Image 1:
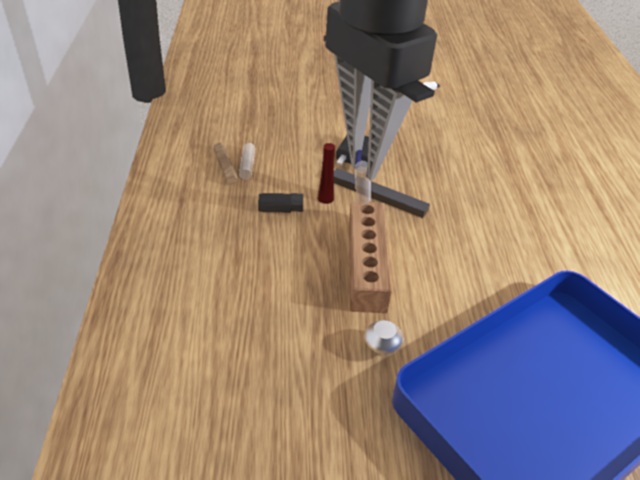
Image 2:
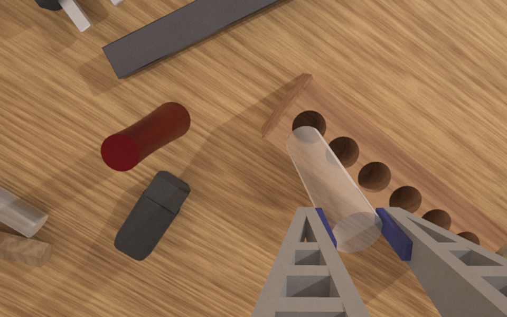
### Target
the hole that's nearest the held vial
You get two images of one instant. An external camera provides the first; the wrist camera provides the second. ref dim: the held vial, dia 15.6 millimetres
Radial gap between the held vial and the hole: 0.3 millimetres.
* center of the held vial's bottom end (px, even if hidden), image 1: x=363, y=199
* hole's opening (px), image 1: x=367, y=209
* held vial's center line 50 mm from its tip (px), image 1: x=362, y=171
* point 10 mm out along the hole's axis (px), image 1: x=368, y=202
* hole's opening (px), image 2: x=309, y=127
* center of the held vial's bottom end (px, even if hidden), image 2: x=303, y=141
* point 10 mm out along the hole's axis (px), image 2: x=312, y=131
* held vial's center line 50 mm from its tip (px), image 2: x=346, y=216
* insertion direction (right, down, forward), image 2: [0.01, -0.26, 0.96]
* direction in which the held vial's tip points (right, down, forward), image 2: [-0.14, -0.50, 0.85]
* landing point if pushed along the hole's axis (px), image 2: x=299, y=135
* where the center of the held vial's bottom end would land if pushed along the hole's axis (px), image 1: x=362, y=208

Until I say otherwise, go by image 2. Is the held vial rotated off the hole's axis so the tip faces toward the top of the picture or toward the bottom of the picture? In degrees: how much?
up, 15.2°

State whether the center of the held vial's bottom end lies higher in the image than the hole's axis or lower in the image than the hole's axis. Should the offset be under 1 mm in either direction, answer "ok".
lower

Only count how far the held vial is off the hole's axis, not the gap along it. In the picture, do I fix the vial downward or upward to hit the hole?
Fix it upward in the picture.

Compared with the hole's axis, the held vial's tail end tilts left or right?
right

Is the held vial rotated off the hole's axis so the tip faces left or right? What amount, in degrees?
left, 8.9°
